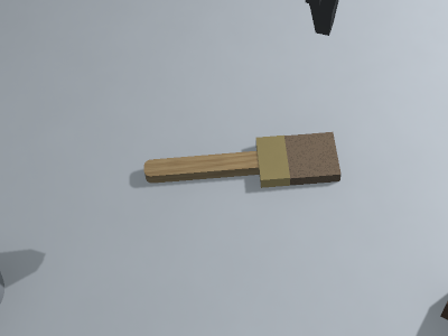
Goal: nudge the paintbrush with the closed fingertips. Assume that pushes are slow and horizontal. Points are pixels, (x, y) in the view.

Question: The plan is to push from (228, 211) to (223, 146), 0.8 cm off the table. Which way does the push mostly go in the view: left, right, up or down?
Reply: up

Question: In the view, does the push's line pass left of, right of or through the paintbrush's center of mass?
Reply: Left of it

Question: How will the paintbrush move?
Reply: It slides, and turns clockwise by about 25° (seen from above).
